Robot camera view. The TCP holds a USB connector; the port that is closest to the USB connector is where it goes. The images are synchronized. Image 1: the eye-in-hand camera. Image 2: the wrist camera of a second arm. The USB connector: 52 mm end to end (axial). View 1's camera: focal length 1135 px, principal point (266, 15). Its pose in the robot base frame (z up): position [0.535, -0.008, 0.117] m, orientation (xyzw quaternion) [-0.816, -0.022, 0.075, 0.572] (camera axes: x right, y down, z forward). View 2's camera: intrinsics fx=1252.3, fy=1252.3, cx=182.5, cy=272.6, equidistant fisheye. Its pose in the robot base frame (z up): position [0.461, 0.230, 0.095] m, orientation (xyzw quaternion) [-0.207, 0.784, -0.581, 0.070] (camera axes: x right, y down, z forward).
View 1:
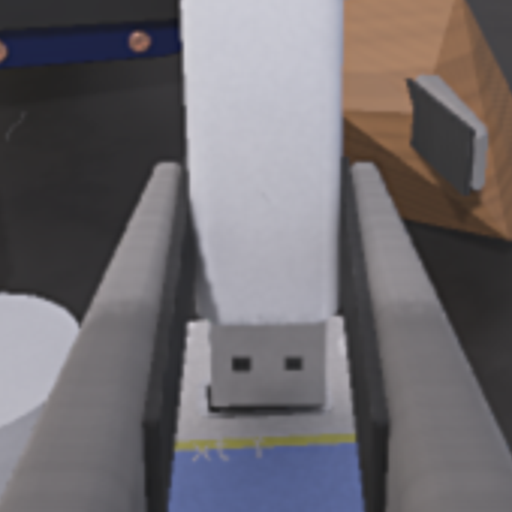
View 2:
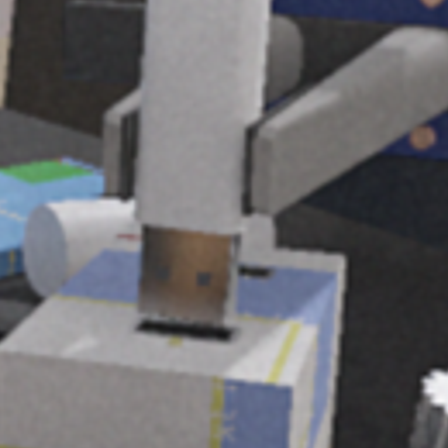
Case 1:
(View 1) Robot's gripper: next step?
Swing the USB connector's back end 5 degrees away from the viewer, pivoting on its tip. Twist it 4 degrees anticlockwise, as seen from its back end. Move the USB connector 1.3 mm away from the viewer. Then slide it straight in.

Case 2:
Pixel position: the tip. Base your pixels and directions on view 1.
(268, 391)

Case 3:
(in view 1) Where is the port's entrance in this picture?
(264, 395)

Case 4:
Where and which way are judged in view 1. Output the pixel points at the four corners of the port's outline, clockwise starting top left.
(206, 383), (319, 378), (324, 407), (207, 412)

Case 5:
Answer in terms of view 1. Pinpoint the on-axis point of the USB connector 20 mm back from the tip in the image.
(266, 233)

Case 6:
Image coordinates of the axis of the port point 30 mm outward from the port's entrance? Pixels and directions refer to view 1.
(264, 141)

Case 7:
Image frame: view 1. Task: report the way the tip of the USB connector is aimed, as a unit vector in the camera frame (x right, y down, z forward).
[0.01, 0.91, 0.40]

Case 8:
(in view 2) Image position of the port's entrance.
(184, 330)

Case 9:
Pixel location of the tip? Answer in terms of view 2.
(185, 315)

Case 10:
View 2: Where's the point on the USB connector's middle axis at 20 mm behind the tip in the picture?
(196, 161)

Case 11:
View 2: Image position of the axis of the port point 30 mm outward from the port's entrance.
(194, 96)

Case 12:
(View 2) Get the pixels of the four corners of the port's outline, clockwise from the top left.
(142, 318), (235, 329), (228, 341), (133, 330)

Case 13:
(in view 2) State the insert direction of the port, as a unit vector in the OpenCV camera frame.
[-0.04, 0.95, 0.30]

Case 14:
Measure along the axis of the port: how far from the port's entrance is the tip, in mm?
1.4 mm

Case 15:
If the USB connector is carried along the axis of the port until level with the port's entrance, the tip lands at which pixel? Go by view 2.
(184, 326)

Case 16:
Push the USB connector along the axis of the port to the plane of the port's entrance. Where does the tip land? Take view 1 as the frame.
(268, 403)

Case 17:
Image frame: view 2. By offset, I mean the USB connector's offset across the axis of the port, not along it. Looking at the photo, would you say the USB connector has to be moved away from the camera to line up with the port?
No

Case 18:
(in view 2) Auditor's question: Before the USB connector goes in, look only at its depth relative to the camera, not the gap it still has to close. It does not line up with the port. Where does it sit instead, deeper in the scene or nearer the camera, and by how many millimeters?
Deeper in the scene, 1.4 mm

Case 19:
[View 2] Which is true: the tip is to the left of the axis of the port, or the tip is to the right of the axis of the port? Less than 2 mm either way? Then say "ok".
ok

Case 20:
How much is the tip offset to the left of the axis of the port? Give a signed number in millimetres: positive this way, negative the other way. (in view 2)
0.0
